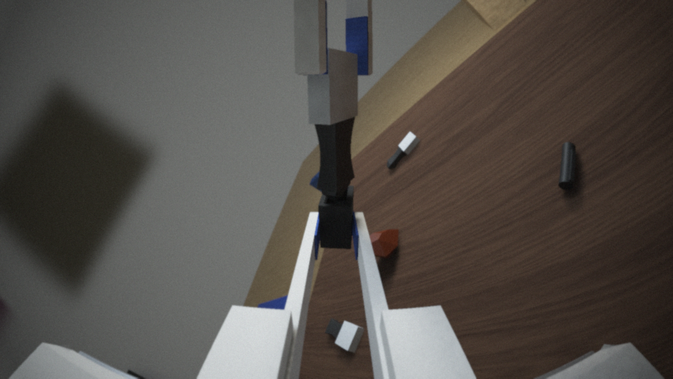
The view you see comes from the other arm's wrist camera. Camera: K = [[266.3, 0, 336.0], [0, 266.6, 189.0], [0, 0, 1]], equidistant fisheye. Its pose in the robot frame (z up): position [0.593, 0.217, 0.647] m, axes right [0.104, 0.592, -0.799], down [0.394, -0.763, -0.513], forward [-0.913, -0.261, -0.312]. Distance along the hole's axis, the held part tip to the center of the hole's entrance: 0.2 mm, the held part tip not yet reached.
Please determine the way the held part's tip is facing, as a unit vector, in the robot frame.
[0.00, -0.80, -0.61]

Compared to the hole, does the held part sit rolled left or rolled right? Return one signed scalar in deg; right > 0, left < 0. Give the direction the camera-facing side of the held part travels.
-20

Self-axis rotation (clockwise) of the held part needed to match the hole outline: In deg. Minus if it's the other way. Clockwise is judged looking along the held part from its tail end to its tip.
-20

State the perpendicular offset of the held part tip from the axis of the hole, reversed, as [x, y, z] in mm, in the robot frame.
[-2.8, 0.3, -0.4]

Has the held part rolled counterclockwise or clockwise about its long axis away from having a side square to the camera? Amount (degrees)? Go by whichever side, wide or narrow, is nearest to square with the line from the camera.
26° clockwise

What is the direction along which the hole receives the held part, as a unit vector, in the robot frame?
[0.00, -0.80, -0.61]

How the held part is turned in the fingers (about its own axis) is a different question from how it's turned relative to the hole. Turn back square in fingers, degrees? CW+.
+9°

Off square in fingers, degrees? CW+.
-9°

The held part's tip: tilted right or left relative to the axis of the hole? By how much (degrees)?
0°

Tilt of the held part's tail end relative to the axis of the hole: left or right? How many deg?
0°

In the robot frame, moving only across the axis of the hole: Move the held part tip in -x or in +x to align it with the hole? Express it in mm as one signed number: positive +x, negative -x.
-2.8

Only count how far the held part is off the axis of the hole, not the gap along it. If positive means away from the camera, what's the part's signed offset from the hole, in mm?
-2.9 mm

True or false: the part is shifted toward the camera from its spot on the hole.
True

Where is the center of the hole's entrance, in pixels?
(337,194)

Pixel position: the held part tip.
(336,197)

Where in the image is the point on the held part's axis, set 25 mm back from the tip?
(336,147)

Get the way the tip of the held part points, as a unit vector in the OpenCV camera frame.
[0.01, 0.92, 0.40]

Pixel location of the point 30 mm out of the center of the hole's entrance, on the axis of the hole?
(336,135)

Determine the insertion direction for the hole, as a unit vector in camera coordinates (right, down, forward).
[0.01, 0.92, 0.40]

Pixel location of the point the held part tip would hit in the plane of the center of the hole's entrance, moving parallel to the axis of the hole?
(336,197)

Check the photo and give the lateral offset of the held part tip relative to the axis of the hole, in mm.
2.9
